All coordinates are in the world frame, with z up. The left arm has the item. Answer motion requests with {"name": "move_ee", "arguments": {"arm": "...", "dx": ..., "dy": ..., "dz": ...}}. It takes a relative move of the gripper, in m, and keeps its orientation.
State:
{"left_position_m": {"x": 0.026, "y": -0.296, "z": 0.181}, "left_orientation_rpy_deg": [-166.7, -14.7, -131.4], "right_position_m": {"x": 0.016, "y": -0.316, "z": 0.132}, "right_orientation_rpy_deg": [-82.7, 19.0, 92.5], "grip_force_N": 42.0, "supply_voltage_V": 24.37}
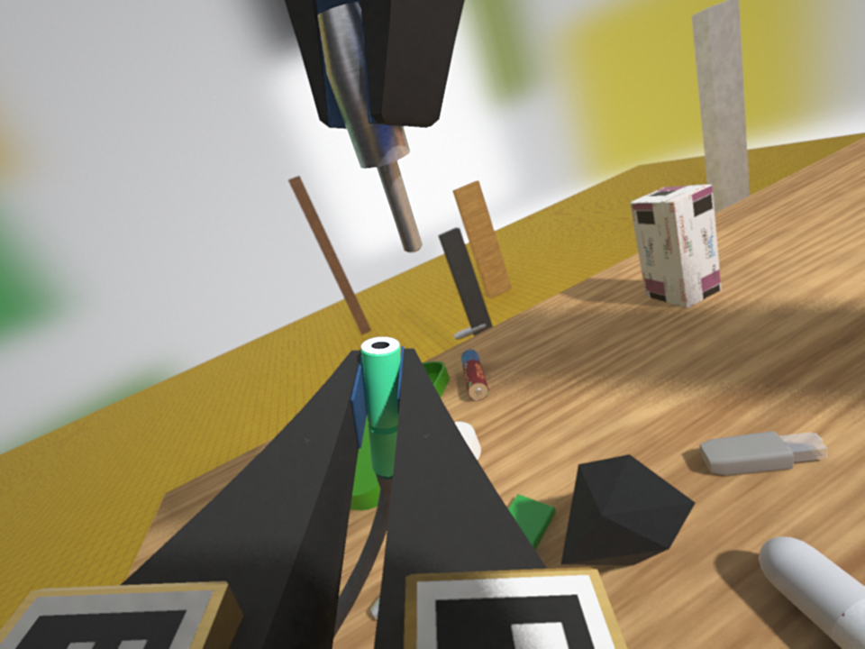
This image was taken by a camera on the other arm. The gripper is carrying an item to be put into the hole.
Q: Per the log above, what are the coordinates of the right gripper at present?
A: {"x": 0.016, "y": -0.316, "z": 0.132}
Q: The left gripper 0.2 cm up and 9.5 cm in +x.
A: {"name": "move_ee", "arguments": {"arm": "left", "dx": 0.095, "dy": 0.000, "dz": 0.002}}
